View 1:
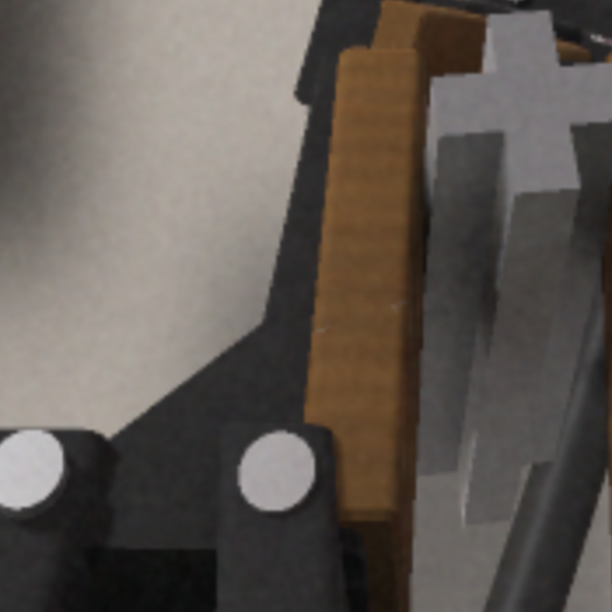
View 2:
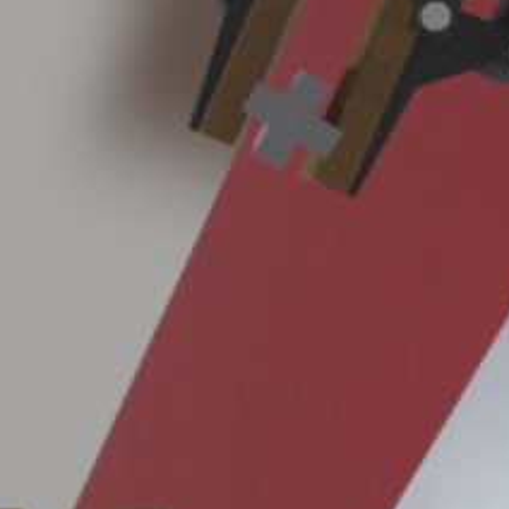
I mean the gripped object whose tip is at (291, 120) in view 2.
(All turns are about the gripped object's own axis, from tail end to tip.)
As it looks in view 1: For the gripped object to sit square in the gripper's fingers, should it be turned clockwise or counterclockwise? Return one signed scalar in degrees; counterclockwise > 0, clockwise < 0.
-8
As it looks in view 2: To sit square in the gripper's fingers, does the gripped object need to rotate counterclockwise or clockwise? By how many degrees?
8 deg counterclockwise
